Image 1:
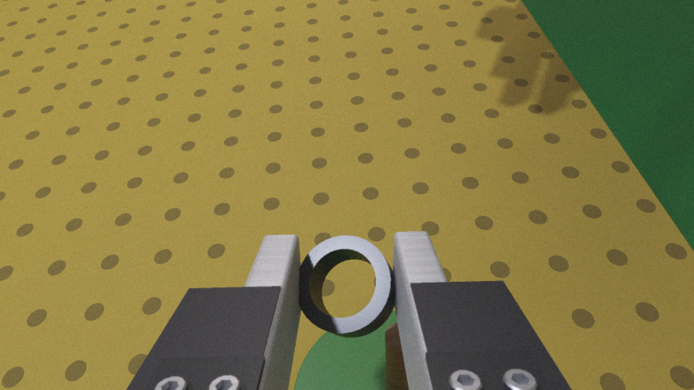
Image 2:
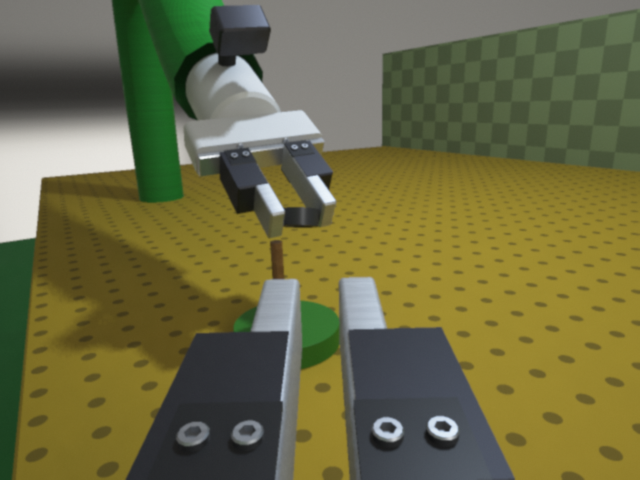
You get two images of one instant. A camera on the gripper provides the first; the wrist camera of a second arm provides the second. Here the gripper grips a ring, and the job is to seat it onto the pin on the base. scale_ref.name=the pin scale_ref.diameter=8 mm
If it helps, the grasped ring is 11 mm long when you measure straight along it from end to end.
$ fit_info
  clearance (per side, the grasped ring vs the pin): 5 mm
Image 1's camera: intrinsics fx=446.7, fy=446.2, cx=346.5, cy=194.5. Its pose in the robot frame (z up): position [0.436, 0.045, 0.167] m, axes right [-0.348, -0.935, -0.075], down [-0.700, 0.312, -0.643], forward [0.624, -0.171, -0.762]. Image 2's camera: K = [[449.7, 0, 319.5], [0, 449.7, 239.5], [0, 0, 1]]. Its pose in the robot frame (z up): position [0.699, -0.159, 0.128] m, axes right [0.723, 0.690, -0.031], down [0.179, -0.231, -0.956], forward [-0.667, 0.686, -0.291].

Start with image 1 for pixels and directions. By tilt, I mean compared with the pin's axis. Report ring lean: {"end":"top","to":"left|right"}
{"end":"top","to":"left"}
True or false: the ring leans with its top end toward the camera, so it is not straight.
True
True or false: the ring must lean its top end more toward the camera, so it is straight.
False
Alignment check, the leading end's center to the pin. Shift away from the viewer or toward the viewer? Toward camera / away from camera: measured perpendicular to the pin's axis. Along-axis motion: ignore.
toward
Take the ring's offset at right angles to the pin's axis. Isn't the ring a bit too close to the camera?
No
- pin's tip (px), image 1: [399, 335]
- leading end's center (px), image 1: [352, 290]
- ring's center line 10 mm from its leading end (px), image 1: [343, 283]
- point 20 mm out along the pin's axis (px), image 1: [400, 303]
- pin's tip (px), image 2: [276, 241]
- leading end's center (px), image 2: [298, 226]
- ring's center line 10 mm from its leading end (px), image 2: [298, 211]
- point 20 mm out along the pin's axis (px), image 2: [274, 211]
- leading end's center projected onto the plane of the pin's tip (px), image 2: [299, 242]
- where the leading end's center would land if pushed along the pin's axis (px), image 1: [354, 307]
